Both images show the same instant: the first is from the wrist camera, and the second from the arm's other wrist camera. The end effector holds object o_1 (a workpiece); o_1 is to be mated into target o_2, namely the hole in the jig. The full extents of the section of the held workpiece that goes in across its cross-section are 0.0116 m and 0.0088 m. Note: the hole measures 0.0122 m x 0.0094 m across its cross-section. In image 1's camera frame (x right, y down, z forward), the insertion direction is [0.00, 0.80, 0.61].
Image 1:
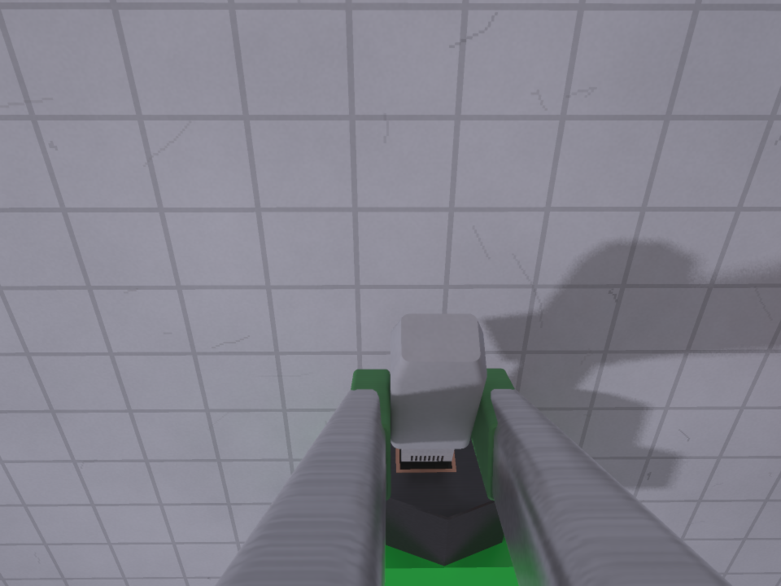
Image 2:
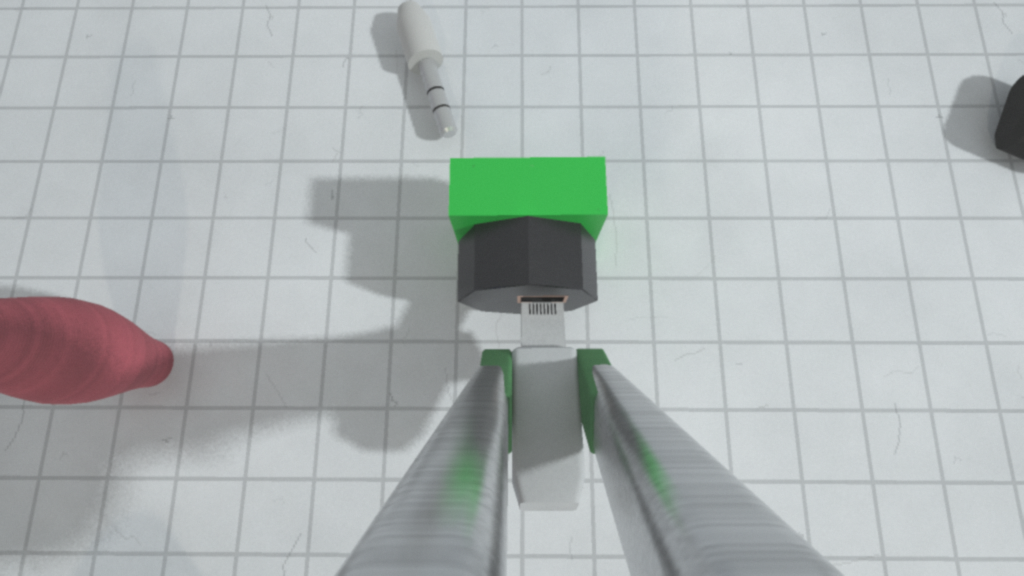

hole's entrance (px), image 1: (425, 456)
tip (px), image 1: (426, 447)
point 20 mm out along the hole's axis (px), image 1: (427, 397)
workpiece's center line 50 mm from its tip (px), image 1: (439, 345)
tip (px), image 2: (541, 308)
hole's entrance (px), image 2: (542, 299)
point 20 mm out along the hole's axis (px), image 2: (543, 370)
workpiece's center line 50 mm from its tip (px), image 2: (548, 493)
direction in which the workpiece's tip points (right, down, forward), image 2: [0.00, -0.84, 0.55]
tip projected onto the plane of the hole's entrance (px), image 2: (541, 299)
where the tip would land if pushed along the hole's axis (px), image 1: (425, 454)

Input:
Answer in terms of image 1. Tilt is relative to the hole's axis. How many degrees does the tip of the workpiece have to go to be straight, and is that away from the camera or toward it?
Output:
20°, toward the camera

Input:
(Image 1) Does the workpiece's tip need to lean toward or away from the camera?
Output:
It needs to lean toward the camera.

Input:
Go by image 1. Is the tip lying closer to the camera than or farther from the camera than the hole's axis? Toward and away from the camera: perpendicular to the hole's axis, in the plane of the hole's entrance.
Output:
farther

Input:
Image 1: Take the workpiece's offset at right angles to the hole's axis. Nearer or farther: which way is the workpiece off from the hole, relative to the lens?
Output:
Farther

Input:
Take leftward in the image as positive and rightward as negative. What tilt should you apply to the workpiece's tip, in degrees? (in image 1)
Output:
-2°

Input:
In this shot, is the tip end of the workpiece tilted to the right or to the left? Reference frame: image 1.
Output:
It's tilted to the left.

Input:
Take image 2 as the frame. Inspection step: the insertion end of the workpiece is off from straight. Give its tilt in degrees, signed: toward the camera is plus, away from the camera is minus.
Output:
-20°

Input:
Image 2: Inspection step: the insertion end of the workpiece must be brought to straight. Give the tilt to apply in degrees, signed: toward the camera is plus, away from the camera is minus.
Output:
20°
